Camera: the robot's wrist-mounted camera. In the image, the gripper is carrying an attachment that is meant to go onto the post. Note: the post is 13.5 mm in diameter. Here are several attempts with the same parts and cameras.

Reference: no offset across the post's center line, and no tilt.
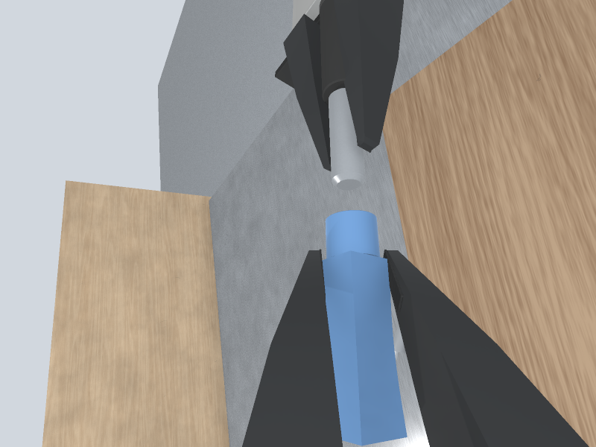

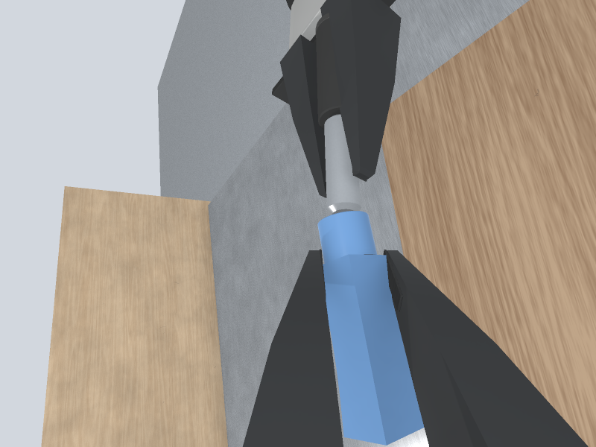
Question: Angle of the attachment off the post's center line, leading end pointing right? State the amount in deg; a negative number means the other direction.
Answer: -8
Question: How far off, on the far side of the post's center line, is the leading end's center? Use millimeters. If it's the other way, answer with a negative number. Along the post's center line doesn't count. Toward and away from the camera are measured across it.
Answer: -4
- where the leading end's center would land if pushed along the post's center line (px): [342, 209]

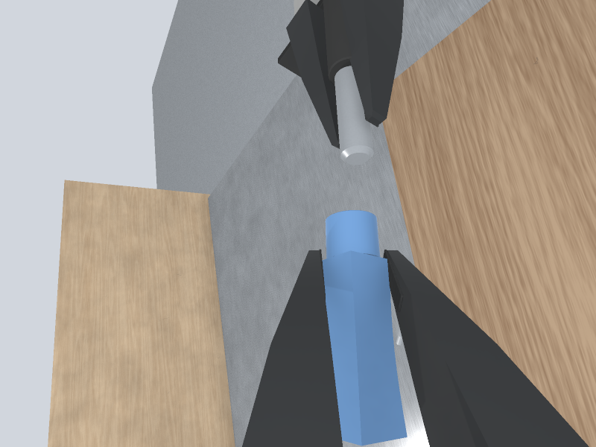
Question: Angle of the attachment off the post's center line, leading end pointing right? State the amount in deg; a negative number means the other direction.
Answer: +1
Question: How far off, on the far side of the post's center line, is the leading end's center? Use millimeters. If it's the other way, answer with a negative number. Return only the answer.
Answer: 0
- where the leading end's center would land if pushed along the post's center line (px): [345, 160]

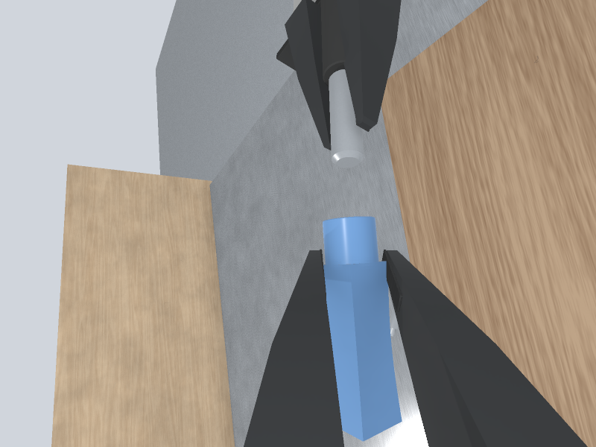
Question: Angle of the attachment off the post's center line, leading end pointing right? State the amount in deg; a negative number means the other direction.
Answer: -1
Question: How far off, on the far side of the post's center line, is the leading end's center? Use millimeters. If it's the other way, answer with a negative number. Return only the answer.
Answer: -8
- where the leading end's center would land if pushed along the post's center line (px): [345, 152]

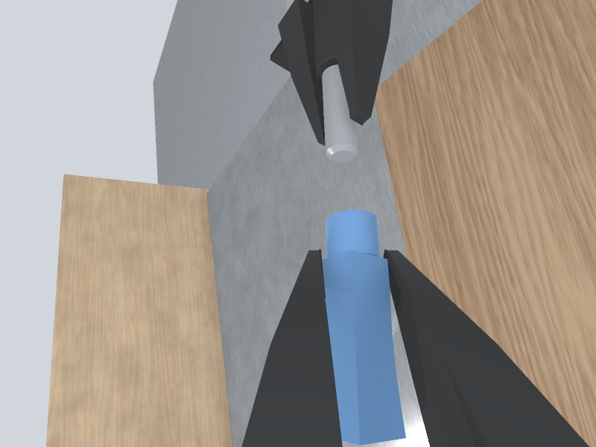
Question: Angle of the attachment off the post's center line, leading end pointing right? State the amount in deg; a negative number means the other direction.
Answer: +1
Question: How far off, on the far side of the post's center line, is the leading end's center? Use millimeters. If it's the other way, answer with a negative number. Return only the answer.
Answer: -1
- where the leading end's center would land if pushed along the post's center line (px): [346, 155]

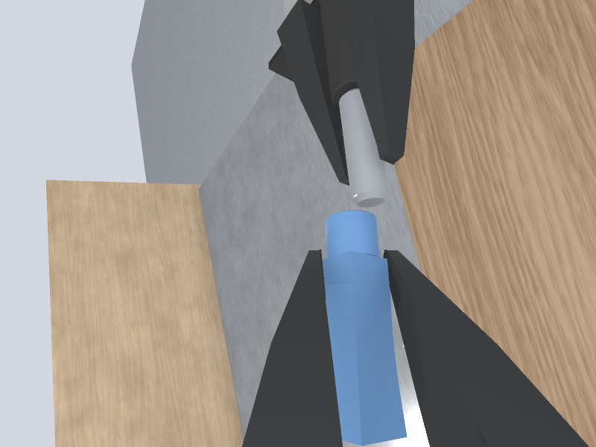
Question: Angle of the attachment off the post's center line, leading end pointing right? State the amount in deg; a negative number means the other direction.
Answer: +3
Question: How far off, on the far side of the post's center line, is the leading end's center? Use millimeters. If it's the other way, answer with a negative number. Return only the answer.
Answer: +9
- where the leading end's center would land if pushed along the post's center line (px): [350, 213]

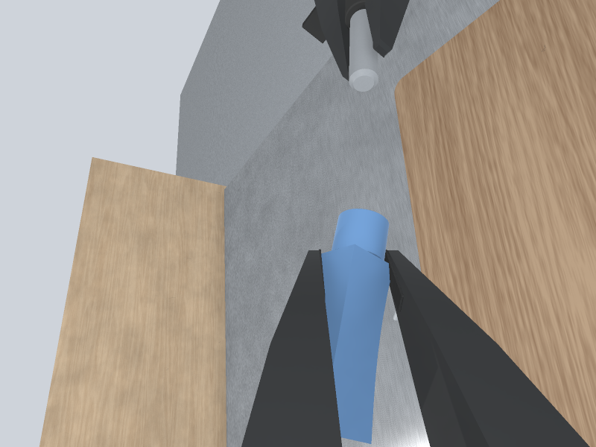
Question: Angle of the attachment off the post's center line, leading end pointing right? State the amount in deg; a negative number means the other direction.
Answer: +9
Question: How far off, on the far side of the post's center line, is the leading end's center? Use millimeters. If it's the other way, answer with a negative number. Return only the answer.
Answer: +2
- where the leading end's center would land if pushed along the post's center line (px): [362, 87]
